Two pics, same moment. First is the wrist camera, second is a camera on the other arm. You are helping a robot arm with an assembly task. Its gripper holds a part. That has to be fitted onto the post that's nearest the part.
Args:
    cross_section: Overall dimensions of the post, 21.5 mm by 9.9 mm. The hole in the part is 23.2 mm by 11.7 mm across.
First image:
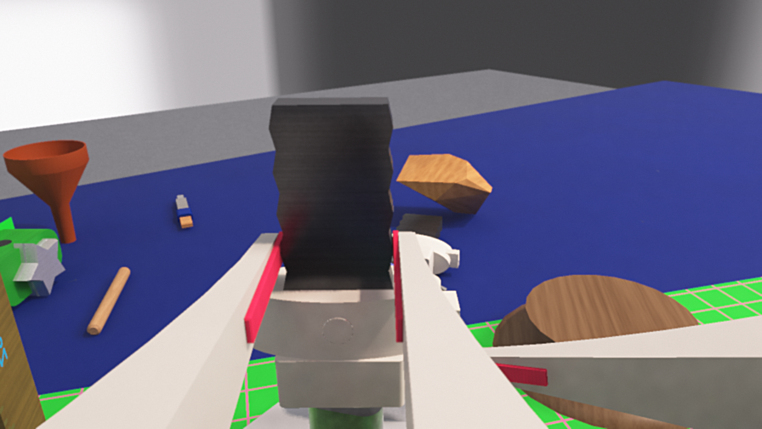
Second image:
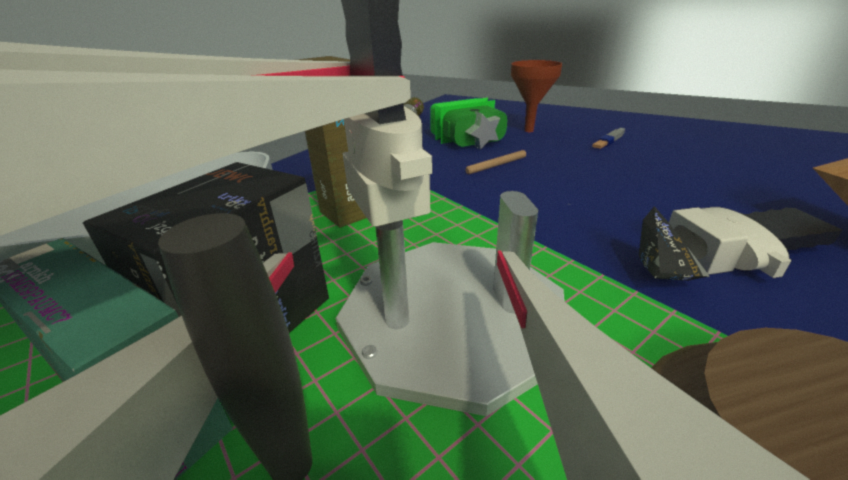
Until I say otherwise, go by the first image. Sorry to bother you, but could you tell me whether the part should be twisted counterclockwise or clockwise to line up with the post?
Clockwise
